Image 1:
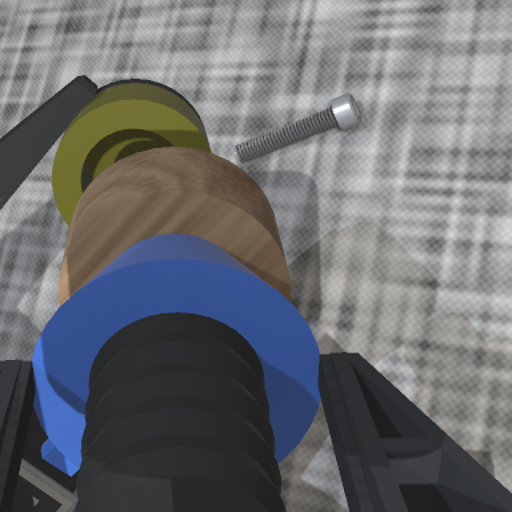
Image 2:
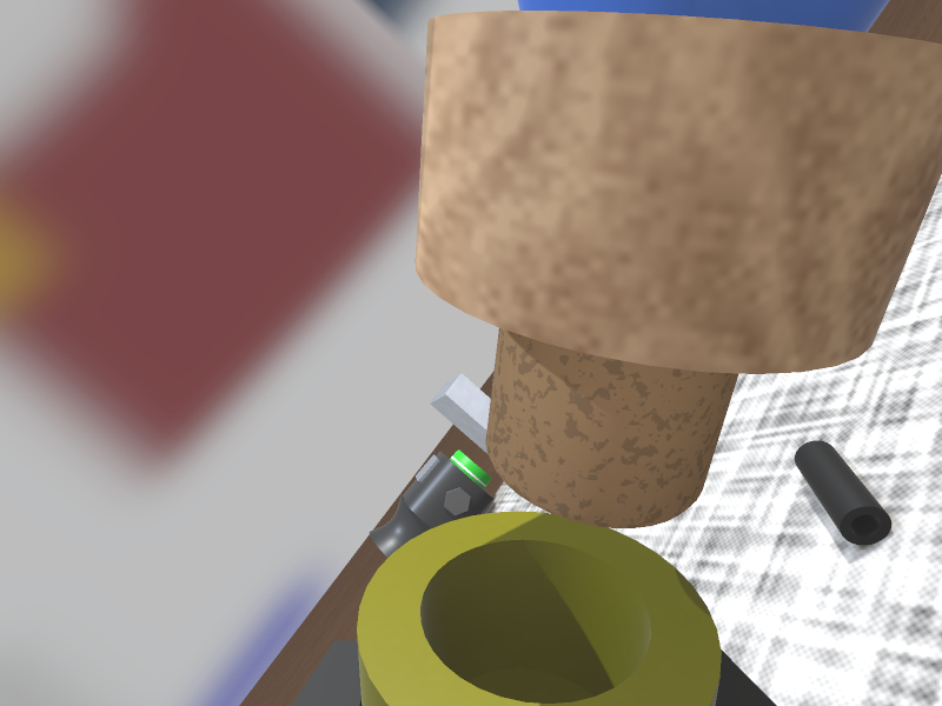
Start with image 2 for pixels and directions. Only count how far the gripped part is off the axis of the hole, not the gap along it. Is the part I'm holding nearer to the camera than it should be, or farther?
It's farther than it should be.

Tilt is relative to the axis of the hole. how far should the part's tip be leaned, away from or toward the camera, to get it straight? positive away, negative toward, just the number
-6°

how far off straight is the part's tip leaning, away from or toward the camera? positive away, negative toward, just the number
+6°

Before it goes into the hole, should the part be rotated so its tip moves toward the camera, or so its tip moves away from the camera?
It should be rotated so its tip moves toward the camera.

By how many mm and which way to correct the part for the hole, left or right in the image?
4 mm left

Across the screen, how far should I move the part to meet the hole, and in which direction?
4 mm to the left

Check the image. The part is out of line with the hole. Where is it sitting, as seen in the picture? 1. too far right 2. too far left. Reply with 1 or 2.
1

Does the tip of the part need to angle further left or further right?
Further right

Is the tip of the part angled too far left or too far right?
Too far left
